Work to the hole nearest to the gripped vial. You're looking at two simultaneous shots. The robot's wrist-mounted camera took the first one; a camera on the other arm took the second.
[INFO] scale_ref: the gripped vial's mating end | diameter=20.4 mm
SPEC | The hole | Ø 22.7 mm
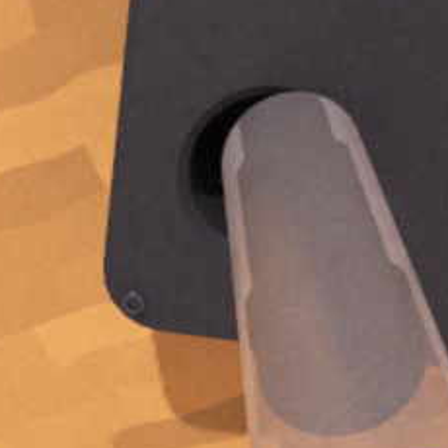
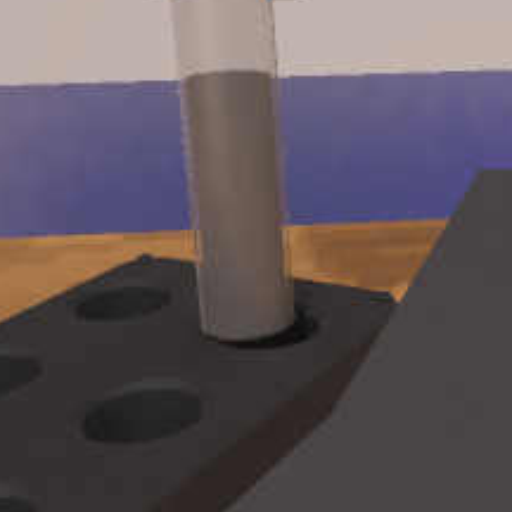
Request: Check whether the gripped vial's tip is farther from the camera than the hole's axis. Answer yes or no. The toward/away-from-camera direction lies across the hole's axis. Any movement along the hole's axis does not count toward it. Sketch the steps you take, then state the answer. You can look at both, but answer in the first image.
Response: The first image: leading end at (291, 161), hole at (264, 177)
The second image: leading end at (249, 325), hole at (269, 324)
Let g be the gap along the axis, d the offset away from the first image's camera, and s the offset to the right in the first image
s ≈ 4.3 mm
In the first image it looks -1.3 mm out along the axis: 0.34 g + 0.94 d - 0.04 s = -1.3
In the second image it looks 0.3 mm out along the axis: 0.92 g + 0.39 d + 0.09 s = 0.3
Solving: g = 0.5 mm, d = -1.4 mm
So: No
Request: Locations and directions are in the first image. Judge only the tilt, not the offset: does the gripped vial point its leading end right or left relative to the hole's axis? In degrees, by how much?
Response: 0°
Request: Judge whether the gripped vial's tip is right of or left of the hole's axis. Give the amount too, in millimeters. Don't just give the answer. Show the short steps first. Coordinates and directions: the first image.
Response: Leading end at (291, 161), hole at (264, 177)
Gap along the axis ≈ 0.5 mm
Pushed straight in, it lands at (291, 160)
Its miss has a component of 29.6 px right
Scale that way ≈ 6.9 px/mm
Offset = 29.6 / 6.9 = 4.3 mm
So: Right, 4.3 mm
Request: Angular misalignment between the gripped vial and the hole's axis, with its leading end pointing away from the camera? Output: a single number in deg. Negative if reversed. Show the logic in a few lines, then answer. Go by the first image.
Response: Leading end at (291, 161)
50 mm back along its center line: (334, 337)
If it were straight, that would be at (330, 321)
The difference has a component of 16.9 px farther from the camera
At about 8.27 px/mm, that's 16.9 / 8.27 = 2.0 mm
Its rear end leans asin(2.0 / 50) = 2° that way, so its leading end points closer to the camera
So: -2
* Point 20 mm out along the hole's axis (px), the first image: (274, 230)
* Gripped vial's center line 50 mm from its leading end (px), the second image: (230, 105)
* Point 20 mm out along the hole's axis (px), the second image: (262, 241)
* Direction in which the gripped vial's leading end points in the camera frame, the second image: [0.01, 0.96, 0.27]
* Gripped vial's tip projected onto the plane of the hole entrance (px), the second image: (249, 327)
